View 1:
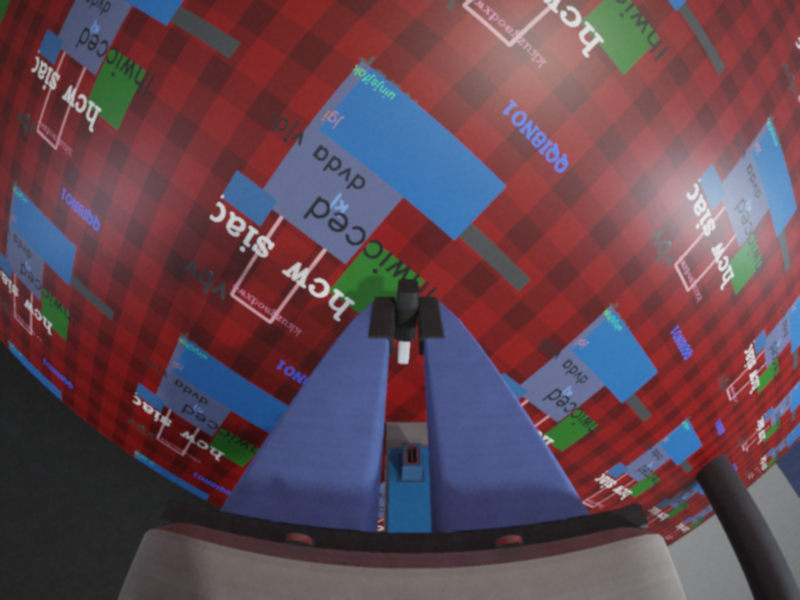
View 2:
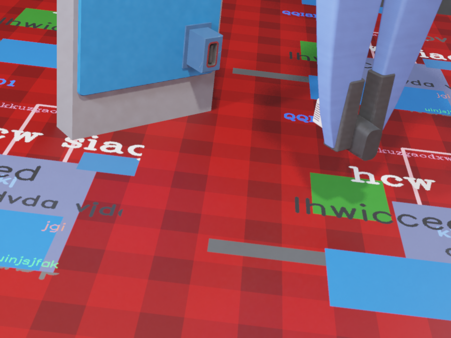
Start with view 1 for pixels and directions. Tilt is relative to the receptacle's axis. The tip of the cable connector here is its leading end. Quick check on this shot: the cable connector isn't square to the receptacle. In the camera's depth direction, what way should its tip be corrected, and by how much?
Away from the camera, 2°

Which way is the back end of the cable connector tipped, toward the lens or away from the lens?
Away from the lens

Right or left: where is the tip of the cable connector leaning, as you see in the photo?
left

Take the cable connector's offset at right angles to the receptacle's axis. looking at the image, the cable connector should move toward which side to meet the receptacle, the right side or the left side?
the right side

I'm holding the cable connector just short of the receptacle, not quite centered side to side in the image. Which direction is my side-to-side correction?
Rightward.

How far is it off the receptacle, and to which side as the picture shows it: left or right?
5.8 mm to the left
